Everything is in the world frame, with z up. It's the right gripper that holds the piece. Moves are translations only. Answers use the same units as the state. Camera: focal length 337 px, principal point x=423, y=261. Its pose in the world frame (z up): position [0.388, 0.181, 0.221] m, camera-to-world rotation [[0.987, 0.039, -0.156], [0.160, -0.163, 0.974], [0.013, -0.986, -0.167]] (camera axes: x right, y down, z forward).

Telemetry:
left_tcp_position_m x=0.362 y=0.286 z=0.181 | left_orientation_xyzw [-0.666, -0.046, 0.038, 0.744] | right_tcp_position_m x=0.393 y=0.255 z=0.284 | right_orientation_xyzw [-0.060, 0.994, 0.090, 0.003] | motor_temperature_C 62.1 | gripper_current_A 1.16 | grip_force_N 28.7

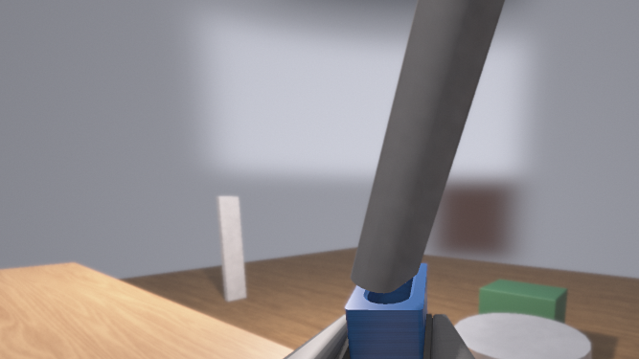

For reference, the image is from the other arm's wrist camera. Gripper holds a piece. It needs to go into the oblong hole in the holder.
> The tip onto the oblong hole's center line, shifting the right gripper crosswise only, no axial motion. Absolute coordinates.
x=0.392 y=0.264 z=0.286
